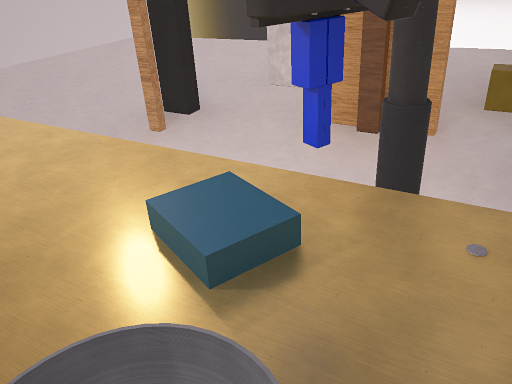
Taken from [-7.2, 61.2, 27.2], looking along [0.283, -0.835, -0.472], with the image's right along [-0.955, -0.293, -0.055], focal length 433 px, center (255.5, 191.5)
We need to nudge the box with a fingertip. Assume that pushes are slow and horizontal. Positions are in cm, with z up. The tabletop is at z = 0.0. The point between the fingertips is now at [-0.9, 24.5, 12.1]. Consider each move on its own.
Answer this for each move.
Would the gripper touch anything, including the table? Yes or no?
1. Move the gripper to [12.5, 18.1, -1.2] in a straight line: Yes
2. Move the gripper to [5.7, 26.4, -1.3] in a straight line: Yes
